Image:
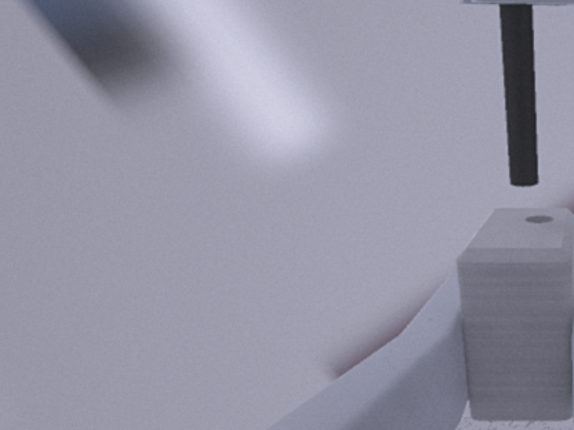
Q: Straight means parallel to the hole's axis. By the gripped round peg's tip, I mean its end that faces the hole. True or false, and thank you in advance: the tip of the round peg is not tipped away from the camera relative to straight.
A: False

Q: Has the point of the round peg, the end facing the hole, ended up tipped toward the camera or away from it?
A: Away from it

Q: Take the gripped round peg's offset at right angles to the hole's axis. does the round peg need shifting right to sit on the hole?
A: yes

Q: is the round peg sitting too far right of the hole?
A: no

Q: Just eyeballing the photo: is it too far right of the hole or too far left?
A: It's too far left.
